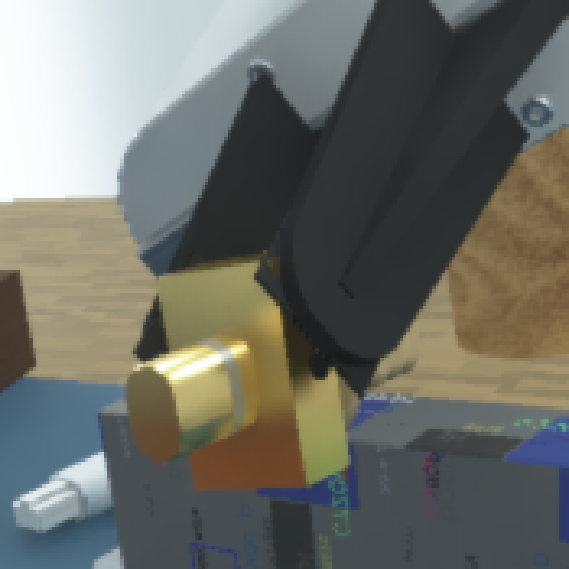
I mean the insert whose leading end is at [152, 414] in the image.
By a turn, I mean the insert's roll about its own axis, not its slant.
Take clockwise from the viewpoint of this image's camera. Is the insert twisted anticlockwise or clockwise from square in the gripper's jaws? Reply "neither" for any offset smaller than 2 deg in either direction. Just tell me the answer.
clockwise
